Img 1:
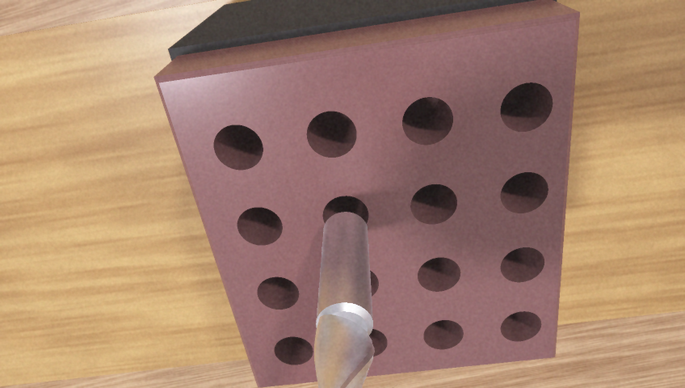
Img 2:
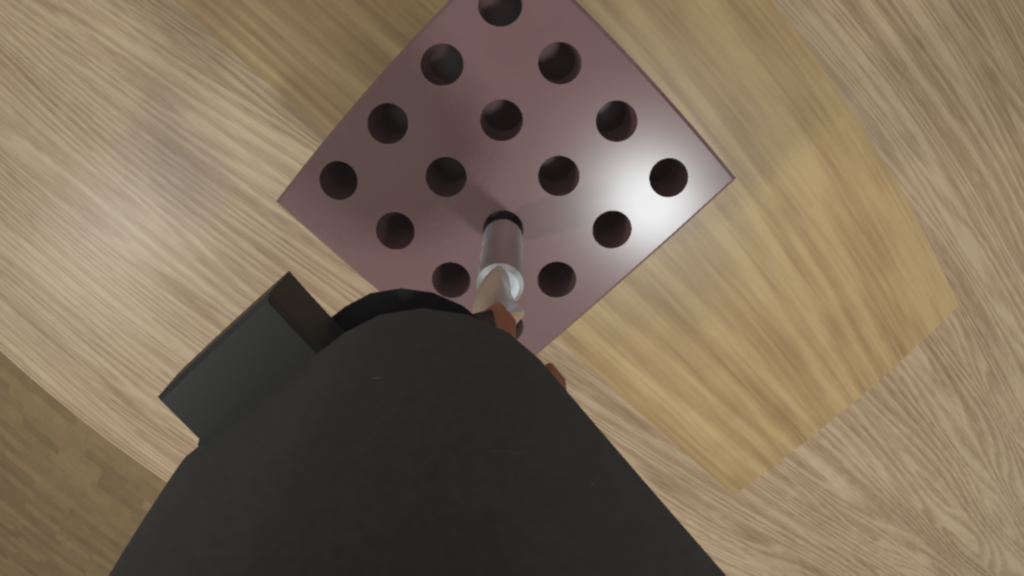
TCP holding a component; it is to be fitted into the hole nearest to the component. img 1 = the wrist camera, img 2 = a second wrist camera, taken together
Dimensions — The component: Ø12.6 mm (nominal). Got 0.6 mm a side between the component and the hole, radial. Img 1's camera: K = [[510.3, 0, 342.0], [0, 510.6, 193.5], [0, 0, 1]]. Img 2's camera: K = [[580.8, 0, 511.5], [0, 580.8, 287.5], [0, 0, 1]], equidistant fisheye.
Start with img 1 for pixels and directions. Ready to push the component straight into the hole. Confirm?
Yes. It's lined up and straight, so slide it straight in.
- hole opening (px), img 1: [345, 215]
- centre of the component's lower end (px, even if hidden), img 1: [345, 228]
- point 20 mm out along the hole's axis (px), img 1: [345, 255]
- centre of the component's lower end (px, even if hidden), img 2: [502, 236]
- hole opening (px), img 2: [503, 229]
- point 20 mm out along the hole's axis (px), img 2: [501, 250]
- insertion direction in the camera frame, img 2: [0.01, -0.41, 0.91]
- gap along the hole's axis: 7 mm
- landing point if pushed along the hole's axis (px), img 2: [503, 229]
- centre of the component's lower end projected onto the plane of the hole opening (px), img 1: [345, 215]

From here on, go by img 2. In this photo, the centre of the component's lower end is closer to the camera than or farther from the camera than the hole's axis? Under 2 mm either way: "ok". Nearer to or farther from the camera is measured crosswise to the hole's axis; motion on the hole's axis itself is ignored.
ok
